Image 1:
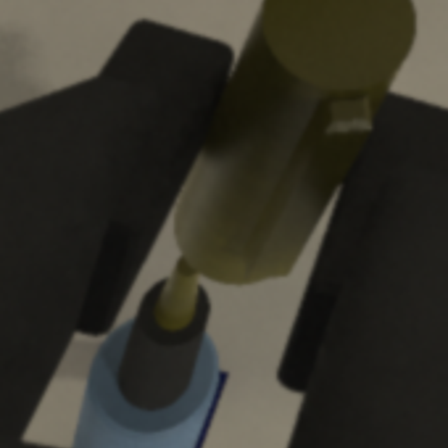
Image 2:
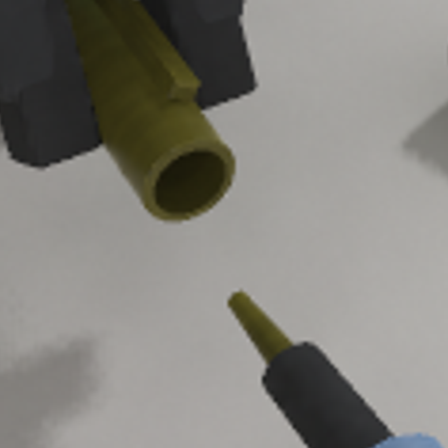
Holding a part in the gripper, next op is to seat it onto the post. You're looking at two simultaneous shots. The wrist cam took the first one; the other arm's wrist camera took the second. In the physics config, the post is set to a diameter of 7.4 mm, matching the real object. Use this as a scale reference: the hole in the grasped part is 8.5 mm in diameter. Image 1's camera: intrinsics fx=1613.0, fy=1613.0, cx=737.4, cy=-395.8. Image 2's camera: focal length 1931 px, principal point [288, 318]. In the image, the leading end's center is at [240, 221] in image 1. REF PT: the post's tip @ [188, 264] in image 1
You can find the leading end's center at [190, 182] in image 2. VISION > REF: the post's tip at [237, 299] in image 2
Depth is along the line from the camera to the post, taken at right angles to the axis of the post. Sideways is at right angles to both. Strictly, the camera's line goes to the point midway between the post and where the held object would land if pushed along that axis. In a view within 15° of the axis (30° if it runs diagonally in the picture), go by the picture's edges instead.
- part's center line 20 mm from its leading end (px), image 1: [292, 115]
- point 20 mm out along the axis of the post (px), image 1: [218, 166]
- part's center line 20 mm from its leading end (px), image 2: [115, 76]
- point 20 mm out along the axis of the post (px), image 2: [146, 185]
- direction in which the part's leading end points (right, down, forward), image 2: [0.45, 0.64, -0.62]
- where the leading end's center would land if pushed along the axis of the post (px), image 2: [265, 274]
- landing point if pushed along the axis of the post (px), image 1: [214, 295]
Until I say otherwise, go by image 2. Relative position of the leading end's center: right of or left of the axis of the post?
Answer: right
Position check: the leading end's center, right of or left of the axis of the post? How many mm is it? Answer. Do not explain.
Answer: right, 3.8 mm
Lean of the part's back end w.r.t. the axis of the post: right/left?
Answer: right
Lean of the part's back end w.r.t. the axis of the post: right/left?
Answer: right
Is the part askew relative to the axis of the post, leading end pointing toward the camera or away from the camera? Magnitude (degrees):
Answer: toward, 1°
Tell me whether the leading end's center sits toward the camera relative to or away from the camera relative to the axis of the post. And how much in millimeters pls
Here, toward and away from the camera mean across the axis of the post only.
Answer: toward, 0.3 mm
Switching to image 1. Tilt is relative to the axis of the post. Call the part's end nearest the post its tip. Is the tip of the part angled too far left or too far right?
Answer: Too far left
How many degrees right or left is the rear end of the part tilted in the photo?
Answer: 3° right.
